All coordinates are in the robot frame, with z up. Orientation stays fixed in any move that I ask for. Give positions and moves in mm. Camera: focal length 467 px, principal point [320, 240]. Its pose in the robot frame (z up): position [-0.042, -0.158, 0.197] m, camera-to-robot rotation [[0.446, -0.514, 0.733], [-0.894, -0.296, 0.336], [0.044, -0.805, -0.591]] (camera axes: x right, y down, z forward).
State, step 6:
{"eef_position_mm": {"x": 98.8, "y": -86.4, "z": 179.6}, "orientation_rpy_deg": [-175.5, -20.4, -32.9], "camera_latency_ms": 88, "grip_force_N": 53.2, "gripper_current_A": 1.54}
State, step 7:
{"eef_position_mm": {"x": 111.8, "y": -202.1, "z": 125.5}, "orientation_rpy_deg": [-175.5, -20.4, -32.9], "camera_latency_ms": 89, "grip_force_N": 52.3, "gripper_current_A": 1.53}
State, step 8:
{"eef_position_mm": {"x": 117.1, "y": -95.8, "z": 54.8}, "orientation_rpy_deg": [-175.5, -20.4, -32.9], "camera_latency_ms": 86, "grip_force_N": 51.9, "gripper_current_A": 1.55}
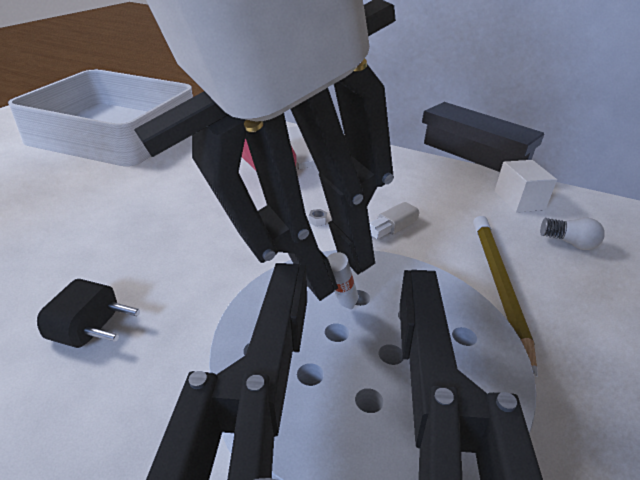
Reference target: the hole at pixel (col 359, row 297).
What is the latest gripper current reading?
1.55 A
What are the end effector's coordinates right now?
{"x": 117.1, "y": -95.8, "z": 54.8}
